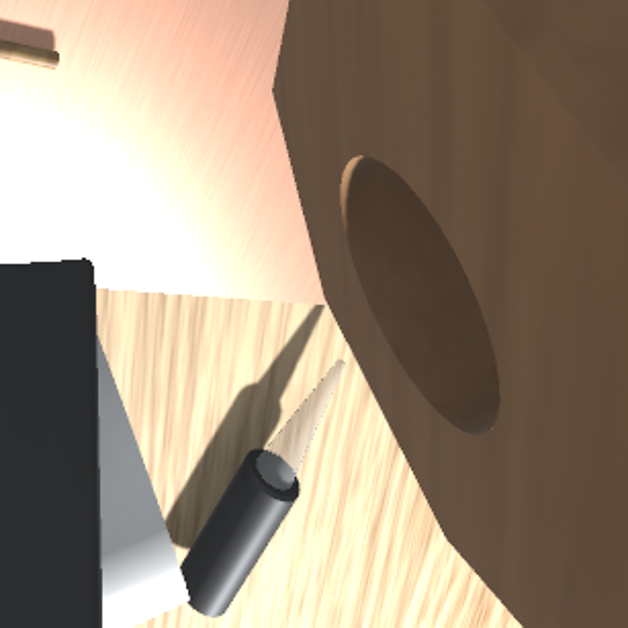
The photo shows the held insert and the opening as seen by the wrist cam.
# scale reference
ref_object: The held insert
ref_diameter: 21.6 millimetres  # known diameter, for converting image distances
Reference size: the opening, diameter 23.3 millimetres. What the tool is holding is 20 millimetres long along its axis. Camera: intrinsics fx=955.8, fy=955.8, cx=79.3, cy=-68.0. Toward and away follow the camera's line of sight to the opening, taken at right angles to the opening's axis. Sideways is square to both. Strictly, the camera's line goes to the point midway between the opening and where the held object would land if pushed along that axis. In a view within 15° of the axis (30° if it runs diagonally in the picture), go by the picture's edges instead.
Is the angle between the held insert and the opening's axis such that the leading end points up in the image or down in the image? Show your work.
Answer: Leading end at [133, 443]
10 mm back along its center line: [13, 494]
If it were straight, that would be at [11, 490]
The difference has a component of 5.4 px down in the image
At about 14.7 px/mm, that's 5.4 / 14.7 = 0.4 mm
Its rear end leans asin(0.4 / 10) = 2° that way, so its leading end points up in the image
Answer: up

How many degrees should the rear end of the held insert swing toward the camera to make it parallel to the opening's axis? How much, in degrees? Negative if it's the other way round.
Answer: +3

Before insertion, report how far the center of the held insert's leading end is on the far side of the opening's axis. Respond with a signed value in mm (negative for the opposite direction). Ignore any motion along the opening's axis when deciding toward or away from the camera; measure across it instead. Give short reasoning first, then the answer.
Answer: Leading end at [133, 443], opening at [410, 289]
Gap along the axis ≈ 26.5 mm
Pushed straight in, it lands at [430, 330]
Its miss has a component of 1.1 px toward the camera
Scale that way ≈ 4.31 px/mm
Offset = 1.1 / 4.31 = 0.3 mm
Answer: -0.3

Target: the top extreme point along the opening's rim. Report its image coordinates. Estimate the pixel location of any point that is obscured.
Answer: [350, 160]

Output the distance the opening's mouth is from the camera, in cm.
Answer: 9.2 cm

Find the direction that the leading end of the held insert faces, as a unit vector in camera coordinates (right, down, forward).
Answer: [0.94, -0.32, 0.15]

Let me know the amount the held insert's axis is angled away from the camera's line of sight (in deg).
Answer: 89°

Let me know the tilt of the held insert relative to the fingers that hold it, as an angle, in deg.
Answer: 74°
